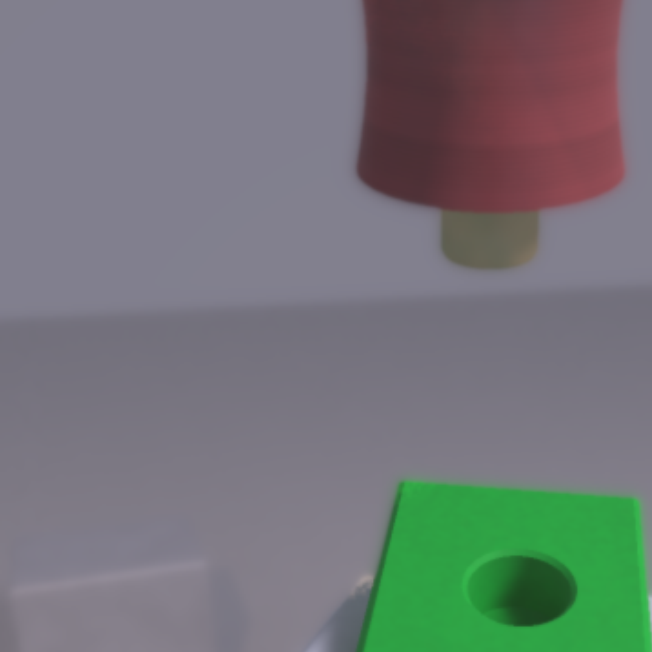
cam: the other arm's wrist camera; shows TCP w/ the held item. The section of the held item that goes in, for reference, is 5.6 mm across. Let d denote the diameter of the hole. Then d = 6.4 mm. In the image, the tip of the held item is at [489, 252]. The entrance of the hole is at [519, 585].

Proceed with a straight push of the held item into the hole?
Not yet. Shift the held item 2.9 mm to the right and 8.8 mm toward the viewer. Then slide it straight in.
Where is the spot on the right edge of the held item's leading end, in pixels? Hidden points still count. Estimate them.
[538, 253]
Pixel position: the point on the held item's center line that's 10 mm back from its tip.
[491, 60]
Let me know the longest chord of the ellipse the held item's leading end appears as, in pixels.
98 px
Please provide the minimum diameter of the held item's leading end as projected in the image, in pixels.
37 px
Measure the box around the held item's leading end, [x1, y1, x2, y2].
[440, 234, 538, 271]
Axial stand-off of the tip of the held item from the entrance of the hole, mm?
17.3 mm
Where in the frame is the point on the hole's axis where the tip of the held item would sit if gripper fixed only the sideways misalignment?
[540, 326]
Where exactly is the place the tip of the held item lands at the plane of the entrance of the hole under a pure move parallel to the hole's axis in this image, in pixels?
[479, 495]
